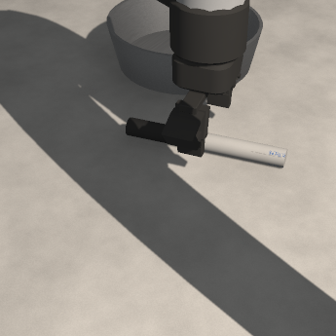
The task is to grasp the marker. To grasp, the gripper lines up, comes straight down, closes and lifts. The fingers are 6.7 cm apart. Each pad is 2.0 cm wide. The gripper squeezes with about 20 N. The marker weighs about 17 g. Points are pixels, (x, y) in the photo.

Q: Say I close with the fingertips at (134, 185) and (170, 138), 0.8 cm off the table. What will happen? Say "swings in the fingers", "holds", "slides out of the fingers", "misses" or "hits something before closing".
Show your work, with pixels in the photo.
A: Way in: a finger hits the marker at (162, 125).
Answer: hits something before closing
